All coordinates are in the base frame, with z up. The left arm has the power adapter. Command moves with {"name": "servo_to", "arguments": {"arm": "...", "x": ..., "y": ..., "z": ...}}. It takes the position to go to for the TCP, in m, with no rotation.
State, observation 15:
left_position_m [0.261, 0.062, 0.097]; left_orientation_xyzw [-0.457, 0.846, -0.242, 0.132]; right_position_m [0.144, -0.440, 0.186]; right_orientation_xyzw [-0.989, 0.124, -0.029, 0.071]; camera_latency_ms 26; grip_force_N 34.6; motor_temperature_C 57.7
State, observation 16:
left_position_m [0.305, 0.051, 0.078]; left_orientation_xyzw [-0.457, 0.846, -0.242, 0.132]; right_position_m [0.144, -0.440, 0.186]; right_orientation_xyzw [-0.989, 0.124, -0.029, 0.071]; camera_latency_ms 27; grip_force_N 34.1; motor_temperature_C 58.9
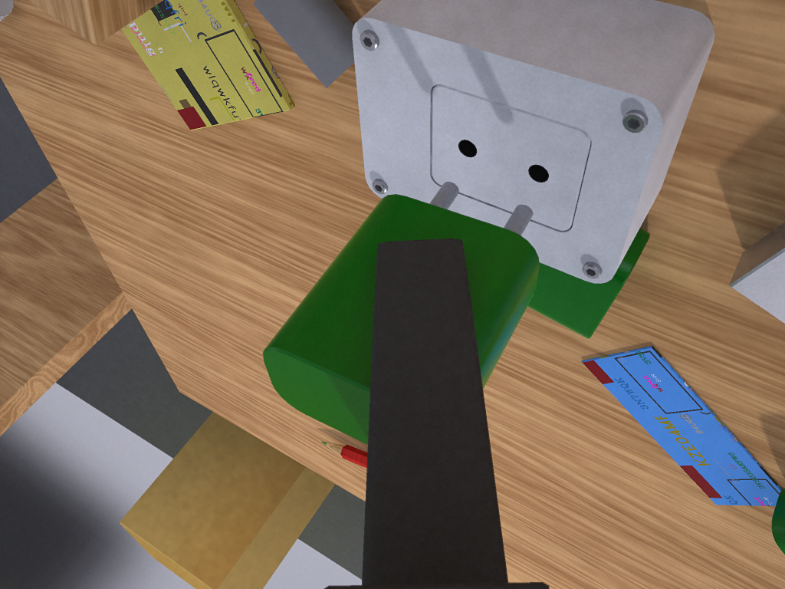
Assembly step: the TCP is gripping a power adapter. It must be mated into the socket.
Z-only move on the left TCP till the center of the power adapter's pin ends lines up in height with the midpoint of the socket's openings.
{"name": "servo_to", "arguments": {"arm": "left", "x": 0.305, "y": 0.051, "z": 0.068}}
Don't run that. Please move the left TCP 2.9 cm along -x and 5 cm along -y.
{"name": "servo_to", "arguments": {"arm": "left", "x": 0.276, "y": 0.001, "z": 0.078}}
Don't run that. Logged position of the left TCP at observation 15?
[0.261, 0.062, 0.097]
